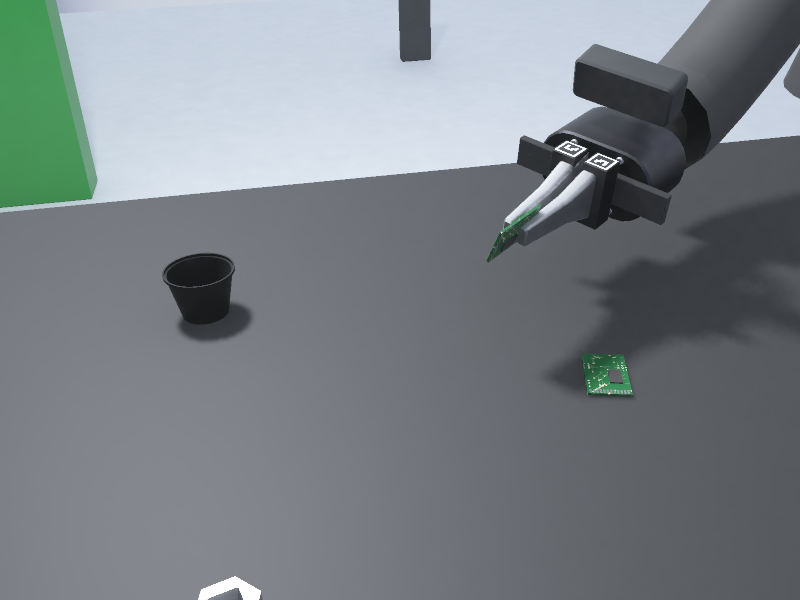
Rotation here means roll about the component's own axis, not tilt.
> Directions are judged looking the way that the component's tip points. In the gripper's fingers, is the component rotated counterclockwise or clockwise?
Counterclockwise
